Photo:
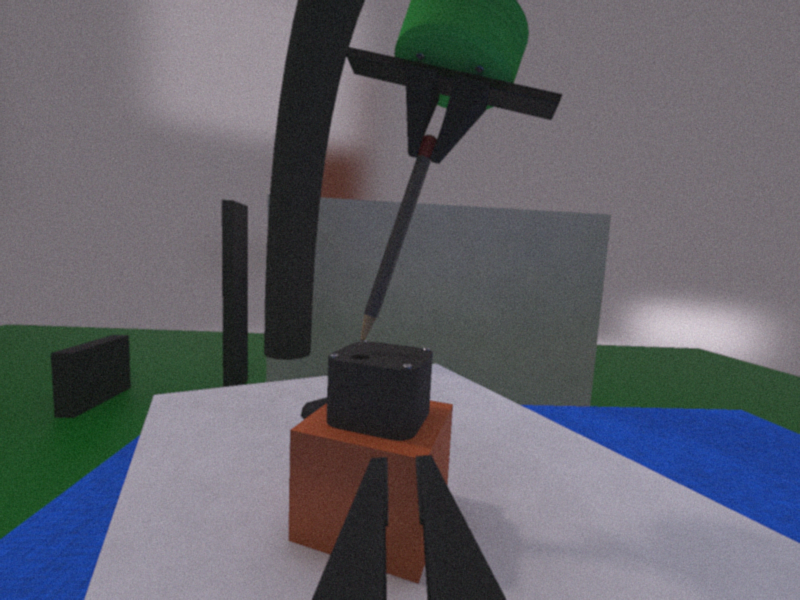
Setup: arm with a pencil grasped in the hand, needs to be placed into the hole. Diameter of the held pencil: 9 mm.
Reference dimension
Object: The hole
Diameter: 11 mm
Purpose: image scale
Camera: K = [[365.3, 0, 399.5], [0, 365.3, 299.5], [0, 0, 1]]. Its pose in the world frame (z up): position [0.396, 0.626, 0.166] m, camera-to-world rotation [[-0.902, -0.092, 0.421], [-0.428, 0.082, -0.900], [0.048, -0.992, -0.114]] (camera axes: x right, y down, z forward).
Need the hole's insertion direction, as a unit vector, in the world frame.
[0.00, 0.00, -1.00]

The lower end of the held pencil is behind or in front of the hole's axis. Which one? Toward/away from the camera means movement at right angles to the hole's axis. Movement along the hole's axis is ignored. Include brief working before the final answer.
Bottom at [360, 347], hole at [360, 357]
Gap along the axis ≈ 3.3 mm
Pushed straight in, it lands at [359, 352]
Its miss has a component of 4.7 px away from the viewer
Scale that way ≈ 0.45 px/mm
Offset = 4.7 / 0.45 = 10.4 mm
=> behind

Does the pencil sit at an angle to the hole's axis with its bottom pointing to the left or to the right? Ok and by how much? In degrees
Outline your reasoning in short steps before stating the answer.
Bottom at [360, 347]
50 mm back along its center line: [386, 267]
If it were straight, that would be at [363, 263]
The difference has a component of 24.2 px to the right
At about 1.7 px/mm, that's 24.2 / 1.7 = 14.2 mm
Its rear end leans asin(14.2 / 50) = 16° that way, so its bottom points to the left
=> left, 16°

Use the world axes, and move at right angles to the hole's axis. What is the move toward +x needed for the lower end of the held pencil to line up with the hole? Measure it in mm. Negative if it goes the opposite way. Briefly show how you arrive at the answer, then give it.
Move to the right ≈ 0.4 mm, along [-0.86, -0.52, 0.00]
Move away from the viewer ≈ -10.3 mm, along [0.52, -0.86, 0.00]
x: 0.4 × -0.86 + -10.3 × 0.52 = -5.7 mm
=> -5.7

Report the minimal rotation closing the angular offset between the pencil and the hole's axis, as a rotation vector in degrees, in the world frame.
[-13, 12, 0]

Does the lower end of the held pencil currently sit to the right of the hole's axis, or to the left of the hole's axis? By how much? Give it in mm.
left, 0.4 mm

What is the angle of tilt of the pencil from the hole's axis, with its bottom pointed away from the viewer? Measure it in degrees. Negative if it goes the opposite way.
-5

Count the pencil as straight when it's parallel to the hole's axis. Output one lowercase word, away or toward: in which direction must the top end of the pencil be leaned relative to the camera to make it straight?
toward
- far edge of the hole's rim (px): [360, 354]
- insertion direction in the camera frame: [-0.05, 0.99, 0.11]
